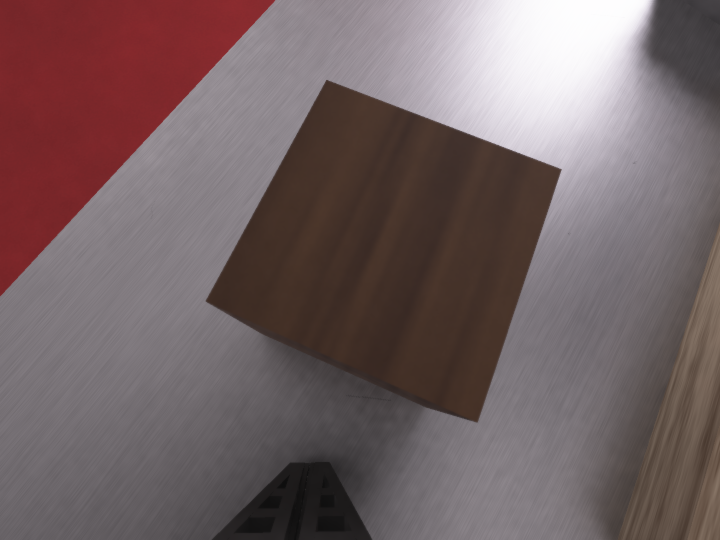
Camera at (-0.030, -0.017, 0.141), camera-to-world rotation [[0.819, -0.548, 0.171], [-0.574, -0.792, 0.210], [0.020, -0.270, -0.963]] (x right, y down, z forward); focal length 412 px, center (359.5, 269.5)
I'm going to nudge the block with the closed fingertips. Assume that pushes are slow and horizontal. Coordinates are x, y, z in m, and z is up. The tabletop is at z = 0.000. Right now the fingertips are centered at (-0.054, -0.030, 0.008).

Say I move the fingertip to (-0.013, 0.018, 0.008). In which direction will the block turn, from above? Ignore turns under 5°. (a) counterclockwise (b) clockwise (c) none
b

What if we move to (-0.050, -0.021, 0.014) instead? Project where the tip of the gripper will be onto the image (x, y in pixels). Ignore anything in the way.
(304, 439)

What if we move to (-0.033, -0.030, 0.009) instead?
(369, 428)

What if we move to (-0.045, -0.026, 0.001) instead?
(330, 438)

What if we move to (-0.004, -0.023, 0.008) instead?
(431, 354)

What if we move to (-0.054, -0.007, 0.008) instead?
(268, 405)
